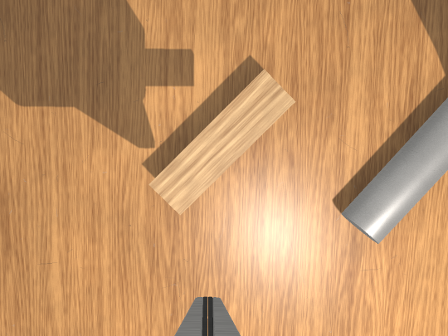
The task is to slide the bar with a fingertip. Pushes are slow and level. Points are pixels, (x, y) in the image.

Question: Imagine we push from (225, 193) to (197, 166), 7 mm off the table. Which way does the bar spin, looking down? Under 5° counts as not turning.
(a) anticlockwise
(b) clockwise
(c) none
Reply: b
